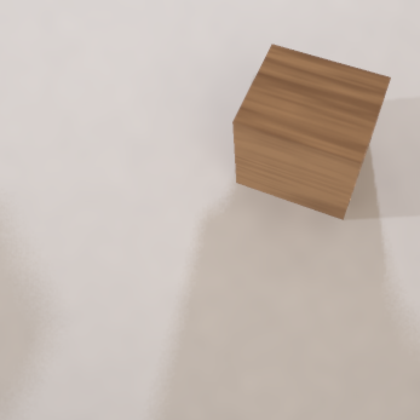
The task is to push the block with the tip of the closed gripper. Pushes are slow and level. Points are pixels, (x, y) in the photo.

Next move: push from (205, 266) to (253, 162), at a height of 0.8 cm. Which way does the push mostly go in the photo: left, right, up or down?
up

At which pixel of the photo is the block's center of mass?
(308, 133)

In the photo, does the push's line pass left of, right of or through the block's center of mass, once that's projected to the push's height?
Left of it

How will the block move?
It slides, and turns clockwise by about 35° (seen from above).
